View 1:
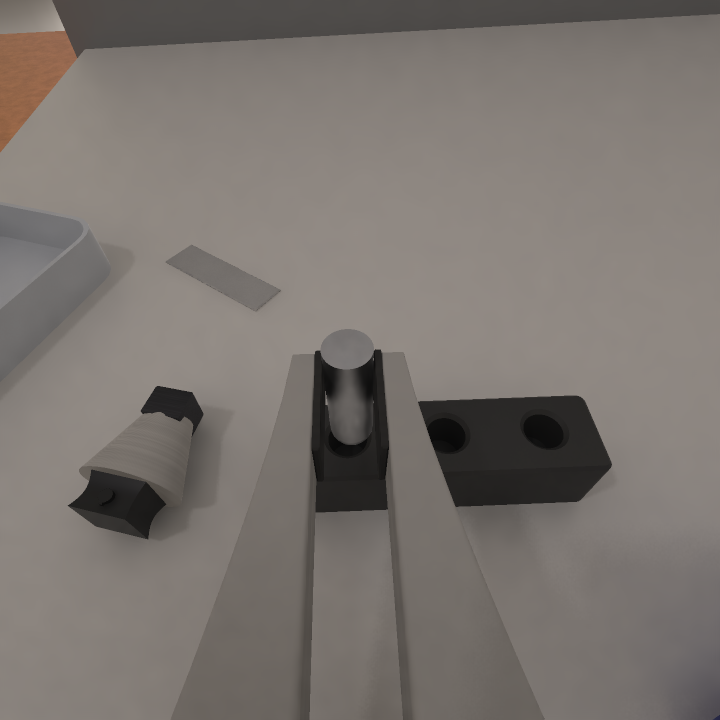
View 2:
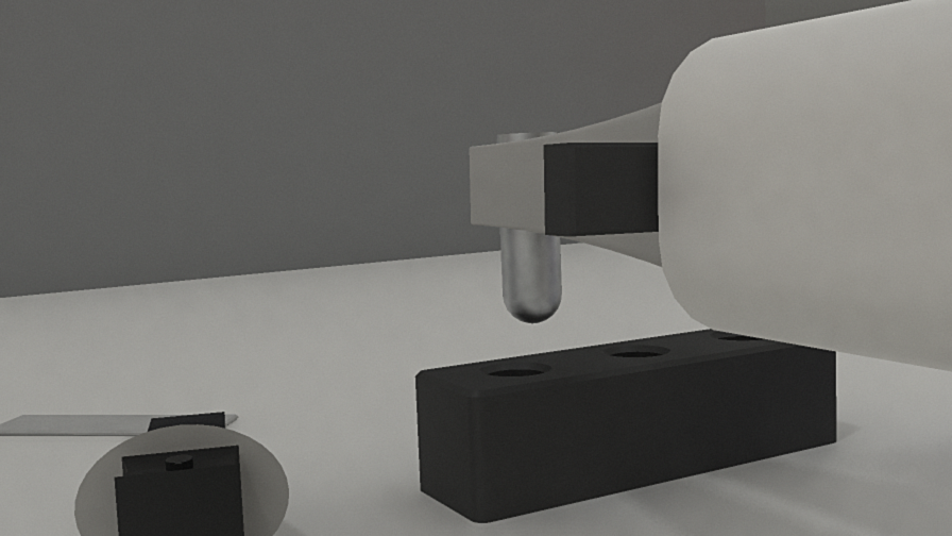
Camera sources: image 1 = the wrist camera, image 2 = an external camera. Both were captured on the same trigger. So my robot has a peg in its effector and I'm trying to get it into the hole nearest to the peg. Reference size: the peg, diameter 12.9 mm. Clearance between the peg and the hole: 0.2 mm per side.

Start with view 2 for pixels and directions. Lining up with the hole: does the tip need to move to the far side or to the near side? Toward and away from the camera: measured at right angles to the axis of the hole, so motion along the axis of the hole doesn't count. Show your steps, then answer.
View 2: tip at [533, 322], hole at [515, 369]
View 1: tip at [352, 434], hole at [347, 436]
Let g be the gap along the axis, d the offset away from view 2's camera, and s the offset to the right in view 2
s ≈ 4.2 mm
In view 2 it looks 9.9 mm out along the axis: 0.98 g + 0.2 d = 9.9
In view 1 it looks 0.7 mm out along the axis: 0.5 g + 0.72 d - 0.48 s = 0.7
Solving: g = 10.9 mm, d = -3.8 mm
Answer: Far side

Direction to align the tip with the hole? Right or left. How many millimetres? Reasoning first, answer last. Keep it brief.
Tip at [533, 322], hole at [515, 369]
Gap along the axis ≈ 10.9 mm
Pushed straight in, it lands at [535, 371]
Its miss has a component of 19.3 px right
Scale that way ≈ 4.55 px/mm
Offset = 19.3 / 4.55 = 4.2 mm
Answer: Left, 4.2 mm
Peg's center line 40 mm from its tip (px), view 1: [347, 350]
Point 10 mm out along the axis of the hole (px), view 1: [346, 420]
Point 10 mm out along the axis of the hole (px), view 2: [514, 324]
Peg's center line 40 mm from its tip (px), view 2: [526, 137]
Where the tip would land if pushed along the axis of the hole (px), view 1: [353, 450]
